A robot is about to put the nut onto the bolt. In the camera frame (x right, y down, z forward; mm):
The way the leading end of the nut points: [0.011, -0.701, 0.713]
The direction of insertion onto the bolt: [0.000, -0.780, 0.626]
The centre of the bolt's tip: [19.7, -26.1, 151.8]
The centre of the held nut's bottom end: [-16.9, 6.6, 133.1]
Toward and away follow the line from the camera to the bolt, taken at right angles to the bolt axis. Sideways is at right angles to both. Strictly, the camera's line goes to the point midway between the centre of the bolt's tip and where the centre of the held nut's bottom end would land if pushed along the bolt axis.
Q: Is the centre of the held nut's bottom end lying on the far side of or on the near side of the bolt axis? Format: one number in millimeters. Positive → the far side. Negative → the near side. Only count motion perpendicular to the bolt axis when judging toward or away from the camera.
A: 5.3
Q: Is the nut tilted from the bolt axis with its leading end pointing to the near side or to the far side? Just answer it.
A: far side
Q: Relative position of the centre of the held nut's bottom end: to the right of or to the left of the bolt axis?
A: left
